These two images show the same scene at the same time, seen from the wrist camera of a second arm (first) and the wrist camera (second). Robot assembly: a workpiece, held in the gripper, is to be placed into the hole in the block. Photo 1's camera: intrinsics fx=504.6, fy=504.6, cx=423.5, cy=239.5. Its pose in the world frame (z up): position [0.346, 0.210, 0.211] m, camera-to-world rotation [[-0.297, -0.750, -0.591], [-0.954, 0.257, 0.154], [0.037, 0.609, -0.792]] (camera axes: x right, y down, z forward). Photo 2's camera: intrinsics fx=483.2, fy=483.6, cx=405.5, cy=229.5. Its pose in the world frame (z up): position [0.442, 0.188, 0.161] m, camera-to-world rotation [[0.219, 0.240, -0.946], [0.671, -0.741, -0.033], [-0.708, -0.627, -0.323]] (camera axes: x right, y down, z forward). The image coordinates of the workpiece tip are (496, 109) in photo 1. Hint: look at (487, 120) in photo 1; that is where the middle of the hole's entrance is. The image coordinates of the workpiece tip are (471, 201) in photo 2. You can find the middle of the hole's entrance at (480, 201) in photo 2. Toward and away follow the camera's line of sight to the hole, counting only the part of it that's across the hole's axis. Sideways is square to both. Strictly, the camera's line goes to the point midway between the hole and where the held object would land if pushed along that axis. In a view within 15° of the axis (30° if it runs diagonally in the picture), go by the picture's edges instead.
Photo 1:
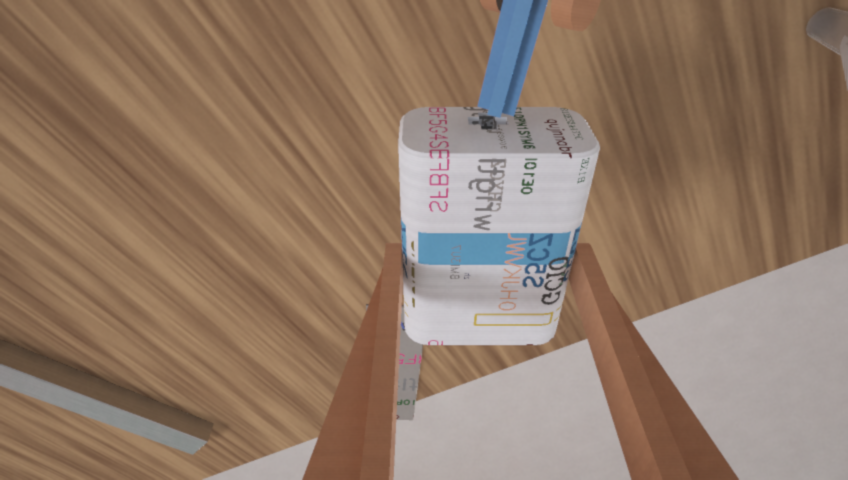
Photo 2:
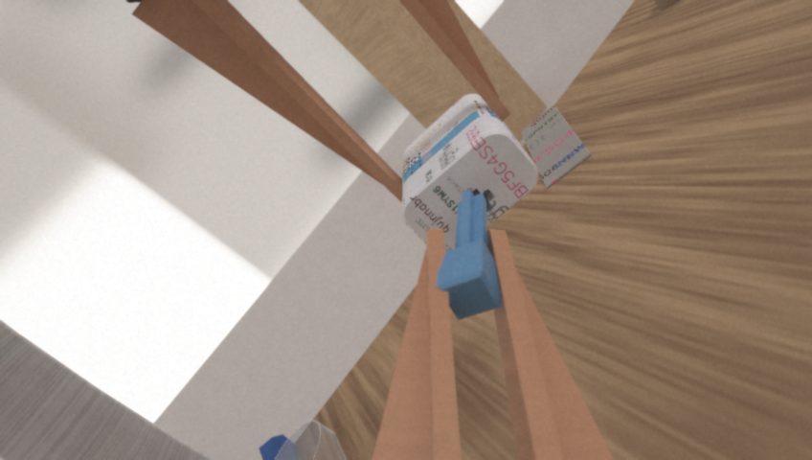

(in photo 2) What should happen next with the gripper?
Tilt the workpiece's rear end 9° right and 3° closer to the camera, pivoting on its tip. Twist it 15° counterclockwise, as seen from its rear end. Shift the workpiece 2.7 mm right and 3.3 mm farther from the camera. Then guide it straight in.
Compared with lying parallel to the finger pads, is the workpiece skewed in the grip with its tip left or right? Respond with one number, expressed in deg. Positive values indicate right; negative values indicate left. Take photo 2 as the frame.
+7
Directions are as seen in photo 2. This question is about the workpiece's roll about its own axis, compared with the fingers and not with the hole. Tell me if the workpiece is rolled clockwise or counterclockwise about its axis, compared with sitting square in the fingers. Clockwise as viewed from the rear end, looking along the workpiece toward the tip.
counterclockwise
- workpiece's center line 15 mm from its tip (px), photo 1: (514, 43)
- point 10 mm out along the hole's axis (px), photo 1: (491, 80)
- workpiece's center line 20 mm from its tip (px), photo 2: (471, 234)
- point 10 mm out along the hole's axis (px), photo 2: (485, 214)
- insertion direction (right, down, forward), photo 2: [0.00, -0.44, 0.90]
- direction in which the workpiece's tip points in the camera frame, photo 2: [0.13, -0.53, 0.84]
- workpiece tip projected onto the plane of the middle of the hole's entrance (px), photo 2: (470, 195)
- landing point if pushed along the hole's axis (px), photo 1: (494, 128)
